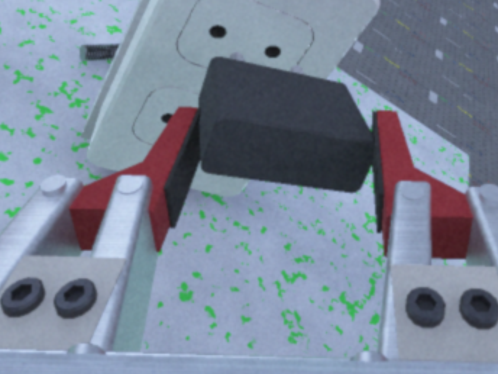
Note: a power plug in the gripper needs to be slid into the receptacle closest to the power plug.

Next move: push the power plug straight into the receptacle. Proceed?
Not yet. Swing the power plug's back end 7° to the left and 14° away from the viewer, pivoting on its tip. Turn it 7° clockwise, as seen from its back end. Move the power plug 6.4 mm to the left. Then push it straight in.

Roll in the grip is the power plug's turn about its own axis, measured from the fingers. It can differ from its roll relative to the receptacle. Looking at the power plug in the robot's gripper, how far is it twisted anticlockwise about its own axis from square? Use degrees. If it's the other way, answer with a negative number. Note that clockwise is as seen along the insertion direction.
-20

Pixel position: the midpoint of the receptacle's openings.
[245, 42]

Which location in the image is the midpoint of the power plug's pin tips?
[266, 64]

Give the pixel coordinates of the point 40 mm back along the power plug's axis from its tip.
[289, 142]

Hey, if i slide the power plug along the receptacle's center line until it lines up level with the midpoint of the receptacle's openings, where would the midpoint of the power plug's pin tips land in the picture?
[266, 41]

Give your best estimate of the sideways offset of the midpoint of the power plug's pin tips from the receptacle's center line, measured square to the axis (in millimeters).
6.4 mm
